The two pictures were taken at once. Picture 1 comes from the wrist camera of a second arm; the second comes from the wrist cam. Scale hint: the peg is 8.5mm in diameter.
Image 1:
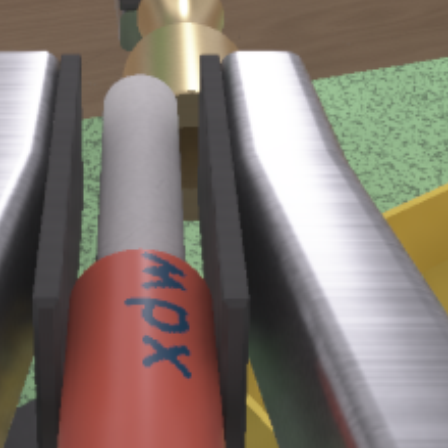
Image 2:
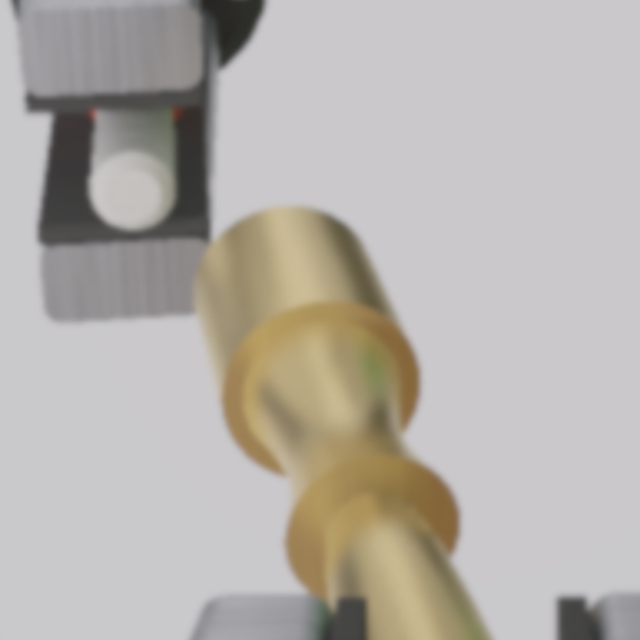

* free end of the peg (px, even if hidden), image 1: (140,101)
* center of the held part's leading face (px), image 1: (191,157)
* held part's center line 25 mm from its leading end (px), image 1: (184,73)
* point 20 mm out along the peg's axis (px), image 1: (140,18)
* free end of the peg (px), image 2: (132,196)
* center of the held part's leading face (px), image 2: (284,288)
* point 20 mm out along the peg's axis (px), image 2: (130,279)
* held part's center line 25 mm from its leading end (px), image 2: (328,408)
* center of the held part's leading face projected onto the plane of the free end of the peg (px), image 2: (278,245)
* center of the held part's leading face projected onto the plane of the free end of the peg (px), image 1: (194,208)
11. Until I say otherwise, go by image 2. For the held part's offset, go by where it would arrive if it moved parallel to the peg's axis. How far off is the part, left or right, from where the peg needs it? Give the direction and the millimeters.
15 mm right
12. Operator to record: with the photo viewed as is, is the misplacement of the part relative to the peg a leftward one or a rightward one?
Rightward
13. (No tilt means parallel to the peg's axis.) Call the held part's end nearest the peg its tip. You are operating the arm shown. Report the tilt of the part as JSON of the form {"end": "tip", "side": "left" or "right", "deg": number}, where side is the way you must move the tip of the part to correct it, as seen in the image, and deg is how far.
{"end": "tip", "side": "right", "deg": 5.4}
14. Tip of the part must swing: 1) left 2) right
2
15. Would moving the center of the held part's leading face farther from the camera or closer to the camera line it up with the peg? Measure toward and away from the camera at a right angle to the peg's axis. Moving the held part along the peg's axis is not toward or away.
closer
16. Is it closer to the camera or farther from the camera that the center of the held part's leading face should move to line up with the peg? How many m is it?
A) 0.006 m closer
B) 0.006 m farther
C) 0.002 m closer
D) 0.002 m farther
A
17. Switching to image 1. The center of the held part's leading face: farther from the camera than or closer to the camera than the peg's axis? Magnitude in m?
0.015 m farther
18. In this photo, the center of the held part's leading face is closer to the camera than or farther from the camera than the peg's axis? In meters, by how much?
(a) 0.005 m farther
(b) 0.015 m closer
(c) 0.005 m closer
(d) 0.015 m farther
d
